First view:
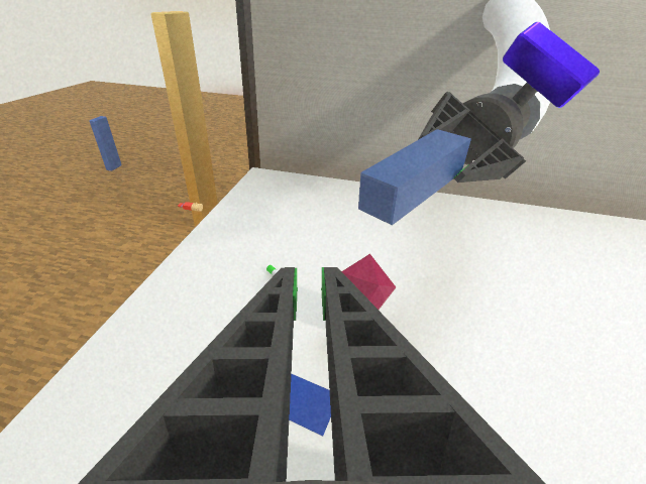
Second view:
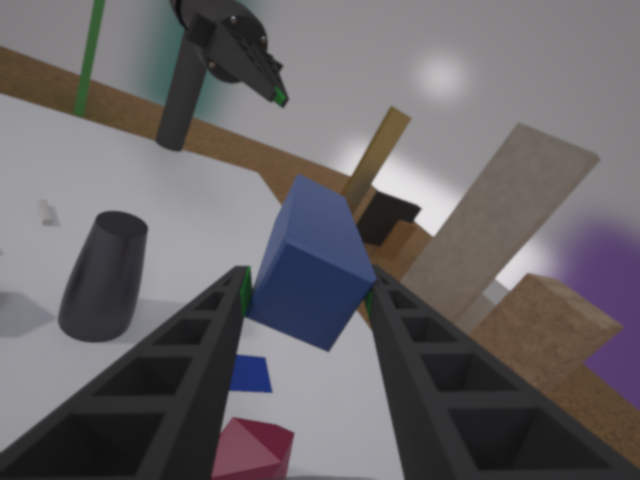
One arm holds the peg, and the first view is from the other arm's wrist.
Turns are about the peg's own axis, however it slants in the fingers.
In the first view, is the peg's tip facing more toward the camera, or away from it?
toward

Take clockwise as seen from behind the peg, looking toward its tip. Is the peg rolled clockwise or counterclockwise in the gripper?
clockwise

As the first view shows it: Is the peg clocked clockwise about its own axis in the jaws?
no
